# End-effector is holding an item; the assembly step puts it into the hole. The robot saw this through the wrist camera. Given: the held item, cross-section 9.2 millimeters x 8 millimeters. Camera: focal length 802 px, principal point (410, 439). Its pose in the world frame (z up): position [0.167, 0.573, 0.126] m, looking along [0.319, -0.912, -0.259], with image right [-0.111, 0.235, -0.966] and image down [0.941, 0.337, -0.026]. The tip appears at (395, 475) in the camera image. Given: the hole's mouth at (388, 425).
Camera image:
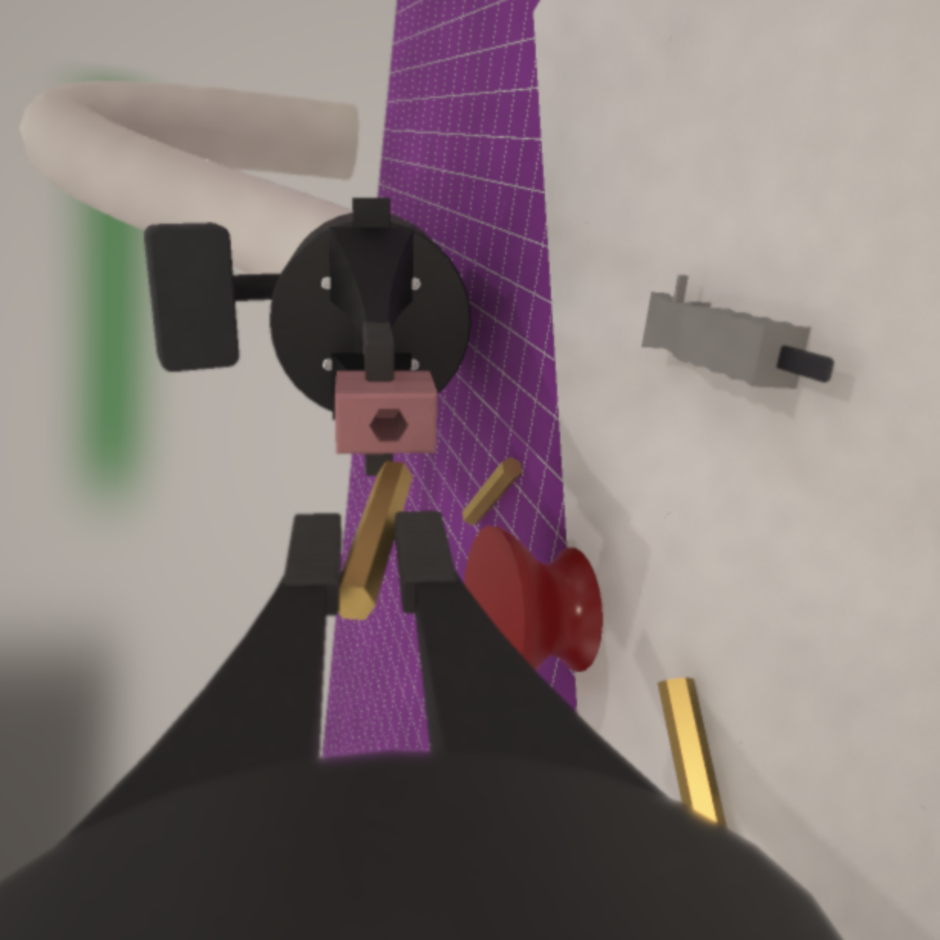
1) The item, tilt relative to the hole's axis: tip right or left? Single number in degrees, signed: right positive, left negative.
12.6
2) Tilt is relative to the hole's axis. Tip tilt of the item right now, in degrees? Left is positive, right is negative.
-12.6°
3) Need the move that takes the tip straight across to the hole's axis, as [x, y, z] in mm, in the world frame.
[-11.8, -0.5, 2.6]
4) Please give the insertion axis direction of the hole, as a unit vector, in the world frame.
[0.00, -0.98, -0.17]
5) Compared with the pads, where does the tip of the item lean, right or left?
Right
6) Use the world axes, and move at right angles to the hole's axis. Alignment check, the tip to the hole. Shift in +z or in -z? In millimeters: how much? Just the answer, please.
+z, 2.6 mm
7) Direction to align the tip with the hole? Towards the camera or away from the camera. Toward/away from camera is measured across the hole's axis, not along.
Towards
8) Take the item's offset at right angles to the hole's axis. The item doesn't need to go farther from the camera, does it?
No, it doesn't.
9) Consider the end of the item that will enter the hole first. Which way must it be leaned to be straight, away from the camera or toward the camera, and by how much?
Away from the camera, 6.2°
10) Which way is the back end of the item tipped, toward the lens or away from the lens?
Away from the lens
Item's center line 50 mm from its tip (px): (355, 594)
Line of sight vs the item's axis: 30.5°
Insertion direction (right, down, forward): [-0.06, -0.33, 0.94]
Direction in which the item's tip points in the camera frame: [0.14, -0.44, 0.89]
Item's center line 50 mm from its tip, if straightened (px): (407, 568)
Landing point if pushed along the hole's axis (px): (394, 468)
